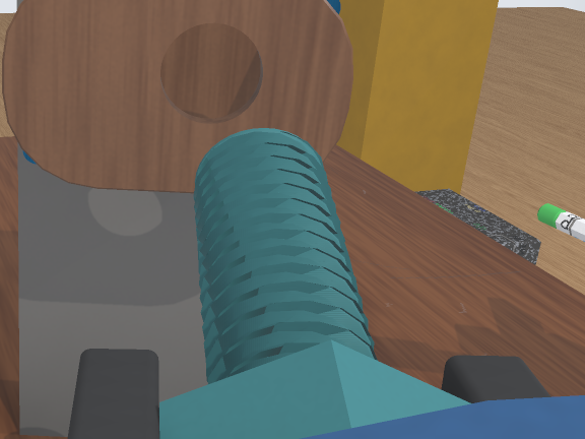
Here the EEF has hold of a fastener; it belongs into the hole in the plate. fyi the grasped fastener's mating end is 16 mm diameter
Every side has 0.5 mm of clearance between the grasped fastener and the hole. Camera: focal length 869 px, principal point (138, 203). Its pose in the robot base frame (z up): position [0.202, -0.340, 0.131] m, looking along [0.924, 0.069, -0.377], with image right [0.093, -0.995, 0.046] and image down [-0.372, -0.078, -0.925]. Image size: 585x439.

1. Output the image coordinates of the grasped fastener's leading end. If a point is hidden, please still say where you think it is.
(258, 180)
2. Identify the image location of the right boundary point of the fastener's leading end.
(318, 180)
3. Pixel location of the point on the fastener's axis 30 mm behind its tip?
(290, 367)
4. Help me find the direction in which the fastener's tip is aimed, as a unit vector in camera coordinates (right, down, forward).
[0.01, -0.60, 0.80]
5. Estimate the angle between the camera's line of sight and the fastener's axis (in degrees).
36.1 degrees
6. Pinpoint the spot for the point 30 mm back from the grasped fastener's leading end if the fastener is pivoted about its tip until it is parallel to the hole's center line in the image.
(296, 299)
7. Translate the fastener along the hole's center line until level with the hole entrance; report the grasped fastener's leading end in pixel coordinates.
(229, 90)
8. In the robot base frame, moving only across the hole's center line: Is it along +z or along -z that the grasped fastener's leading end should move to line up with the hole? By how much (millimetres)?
+z, 2.5 mm
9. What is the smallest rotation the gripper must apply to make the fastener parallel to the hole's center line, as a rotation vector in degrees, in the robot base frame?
[-1, 15, -1]
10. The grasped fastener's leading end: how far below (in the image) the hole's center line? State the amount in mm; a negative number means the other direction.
+2.7
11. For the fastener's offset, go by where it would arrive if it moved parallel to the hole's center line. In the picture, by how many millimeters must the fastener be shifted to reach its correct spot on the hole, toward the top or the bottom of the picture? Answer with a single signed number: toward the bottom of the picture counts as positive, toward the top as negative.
-2.7 mm
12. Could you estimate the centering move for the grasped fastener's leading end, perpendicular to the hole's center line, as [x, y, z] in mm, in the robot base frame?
[-0.2, 3.2, 2.5]
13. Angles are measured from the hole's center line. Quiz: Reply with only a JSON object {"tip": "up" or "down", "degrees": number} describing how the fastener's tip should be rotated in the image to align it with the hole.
{"tip": "down", "degrees": 14.9}
